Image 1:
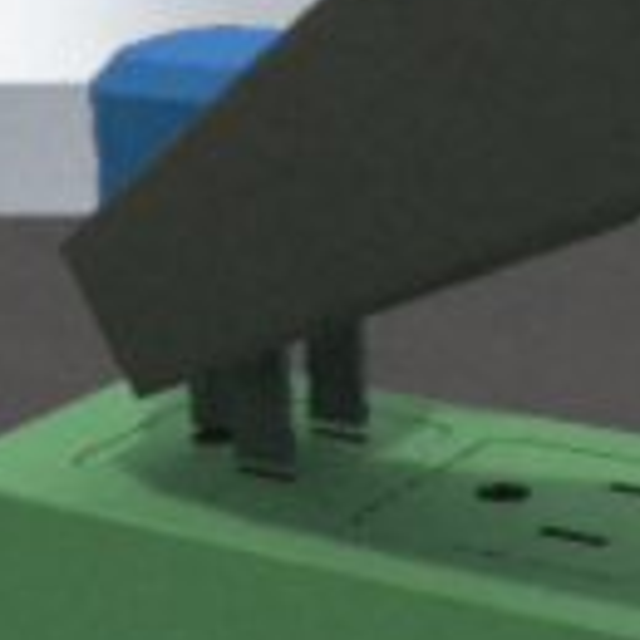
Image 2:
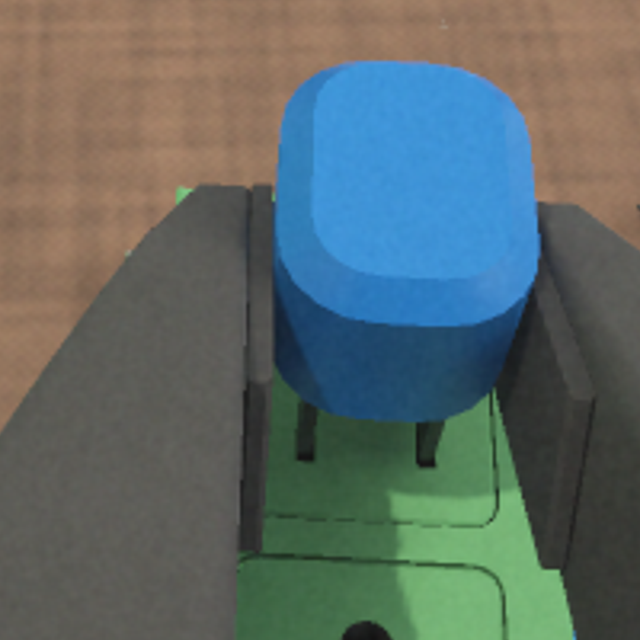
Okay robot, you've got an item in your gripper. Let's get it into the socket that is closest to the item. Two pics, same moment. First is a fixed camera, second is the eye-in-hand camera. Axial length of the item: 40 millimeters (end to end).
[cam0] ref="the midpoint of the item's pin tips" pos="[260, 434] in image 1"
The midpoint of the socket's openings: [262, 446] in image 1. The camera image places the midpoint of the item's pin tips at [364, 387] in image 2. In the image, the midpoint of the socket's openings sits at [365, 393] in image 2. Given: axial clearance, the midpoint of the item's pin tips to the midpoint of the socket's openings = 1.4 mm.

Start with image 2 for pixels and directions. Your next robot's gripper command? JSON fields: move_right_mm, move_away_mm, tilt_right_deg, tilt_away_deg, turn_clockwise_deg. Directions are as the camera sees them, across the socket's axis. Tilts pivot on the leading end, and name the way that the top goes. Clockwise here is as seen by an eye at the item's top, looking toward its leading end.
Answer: {"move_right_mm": 0.2, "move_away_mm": 0.1, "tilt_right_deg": 0, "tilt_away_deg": 0, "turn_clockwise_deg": 0}
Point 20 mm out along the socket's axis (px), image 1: [251, 254]
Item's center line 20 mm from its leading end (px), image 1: [249, 242]
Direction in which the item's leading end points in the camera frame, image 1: [0.08, 0.95, 0.31]
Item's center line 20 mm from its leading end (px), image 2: [385, 287]
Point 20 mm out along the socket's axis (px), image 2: [386, 294]
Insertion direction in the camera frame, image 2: [-0.03, 0.58, 0.81]
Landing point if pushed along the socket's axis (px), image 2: [363, 393]
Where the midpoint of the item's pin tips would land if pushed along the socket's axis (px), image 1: [261, 446]
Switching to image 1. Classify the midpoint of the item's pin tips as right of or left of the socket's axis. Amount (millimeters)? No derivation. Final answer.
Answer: 0 mm
